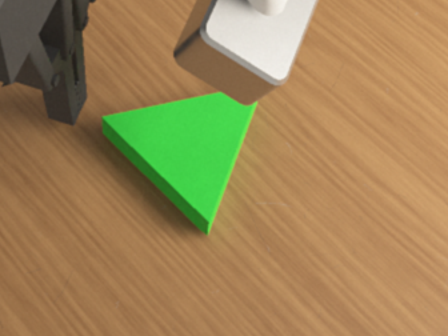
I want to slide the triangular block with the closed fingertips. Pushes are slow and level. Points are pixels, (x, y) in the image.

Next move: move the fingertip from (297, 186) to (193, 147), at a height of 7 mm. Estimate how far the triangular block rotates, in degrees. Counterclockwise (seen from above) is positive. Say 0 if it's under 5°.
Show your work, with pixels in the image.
In the image, it goes mostly left.
The center of mass is at (189, 147).
The push's line passes through the center of mass.
Pushing left, through the center of mass, slides it with almost no turn.
Answer: 0
